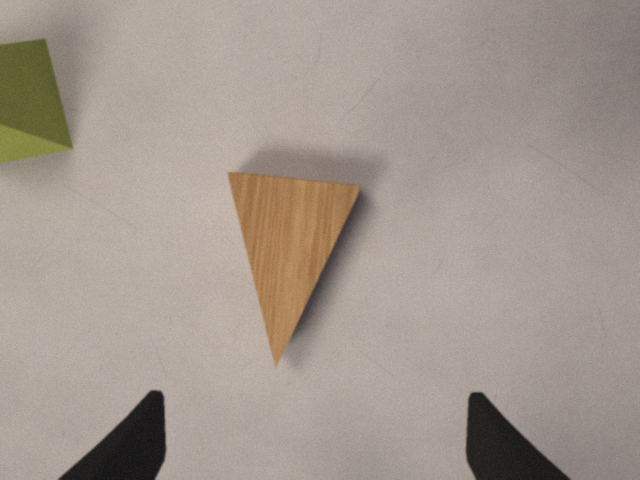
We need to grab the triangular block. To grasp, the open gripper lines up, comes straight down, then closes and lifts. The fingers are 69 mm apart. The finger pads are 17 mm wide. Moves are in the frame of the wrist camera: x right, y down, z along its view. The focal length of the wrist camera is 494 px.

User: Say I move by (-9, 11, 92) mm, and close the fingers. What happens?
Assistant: It's held firmly, and lifts cleanly.

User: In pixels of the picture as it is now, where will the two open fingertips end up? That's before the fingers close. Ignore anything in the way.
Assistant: (214, 368) and (380, 368)
